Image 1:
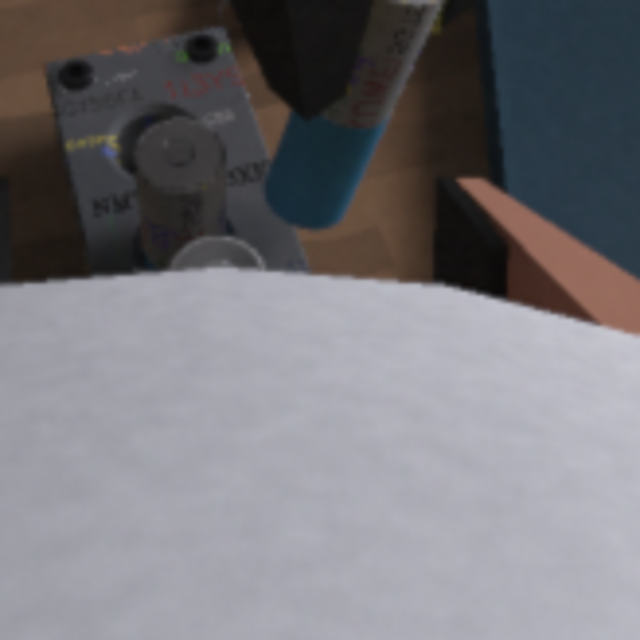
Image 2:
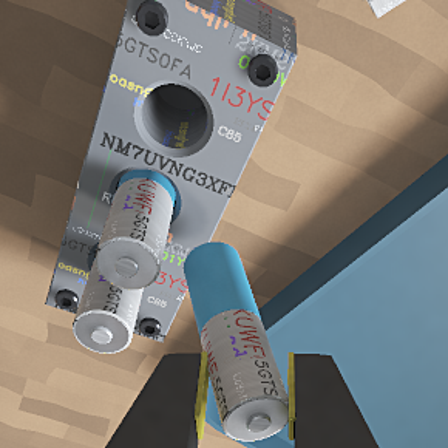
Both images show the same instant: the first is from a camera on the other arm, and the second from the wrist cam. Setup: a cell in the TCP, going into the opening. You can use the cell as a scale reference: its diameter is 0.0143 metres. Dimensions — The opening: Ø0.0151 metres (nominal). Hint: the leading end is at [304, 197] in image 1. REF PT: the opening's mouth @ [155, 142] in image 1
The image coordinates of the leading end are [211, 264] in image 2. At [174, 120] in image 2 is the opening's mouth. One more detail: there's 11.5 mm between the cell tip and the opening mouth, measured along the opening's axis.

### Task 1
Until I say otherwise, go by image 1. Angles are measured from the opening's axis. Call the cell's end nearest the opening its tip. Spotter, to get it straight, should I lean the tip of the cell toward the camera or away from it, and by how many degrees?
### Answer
Away from the camera, 7.2°
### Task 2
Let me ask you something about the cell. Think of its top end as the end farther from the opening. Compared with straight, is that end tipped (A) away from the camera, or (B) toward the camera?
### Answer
A
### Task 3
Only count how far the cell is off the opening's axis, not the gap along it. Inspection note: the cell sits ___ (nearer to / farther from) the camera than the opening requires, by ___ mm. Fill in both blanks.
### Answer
Nearer to, 20 mm
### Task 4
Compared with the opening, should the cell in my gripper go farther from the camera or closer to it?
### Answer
It should go farther from the camera.
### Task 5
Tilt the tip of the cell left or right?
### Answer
Right
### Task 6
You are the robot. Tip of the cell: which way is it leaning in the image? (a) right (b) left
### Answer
b
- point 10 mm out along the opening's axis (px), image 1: [152, 109]
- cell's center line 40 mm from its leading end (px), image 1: [378, 20]
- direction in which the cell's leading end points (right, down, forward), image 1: [-0.21, 0.70, 0.69]
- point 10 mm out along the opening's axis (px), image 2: [168, 140]
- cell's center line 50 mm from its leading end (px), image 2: [257, 420]
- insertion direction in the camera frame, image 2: [0.02, -0.71, 0.70]
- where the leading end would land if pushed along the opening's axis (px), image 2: [214, 238]
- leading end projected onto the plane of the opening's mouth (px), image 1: [301, 233]
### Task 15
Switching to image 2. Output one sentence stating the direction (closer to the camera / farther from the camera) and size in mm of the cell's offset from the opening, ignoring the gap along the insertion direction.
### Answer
The cell is 29 mm farther from the camera.
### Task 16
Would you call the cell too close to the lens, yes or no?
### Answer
No
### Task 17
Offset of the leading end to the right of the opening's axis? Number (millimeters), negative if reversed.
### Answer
+15
